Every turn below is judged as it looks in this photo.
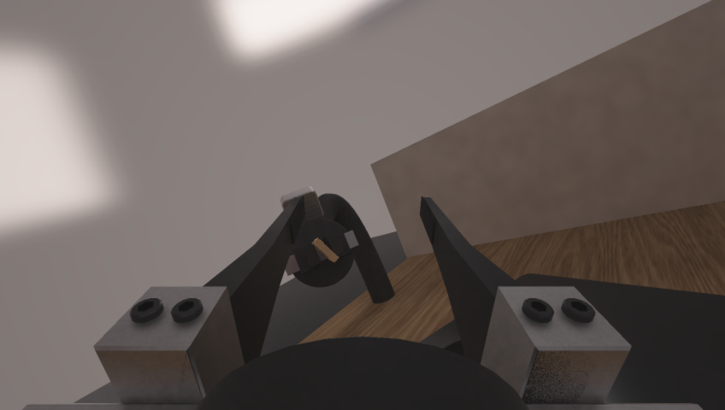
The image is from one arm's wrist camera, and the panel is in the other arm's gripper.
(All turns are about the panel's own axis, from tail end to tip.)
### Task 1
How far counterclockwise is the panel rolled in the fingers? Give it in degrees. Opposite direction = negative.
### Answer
25
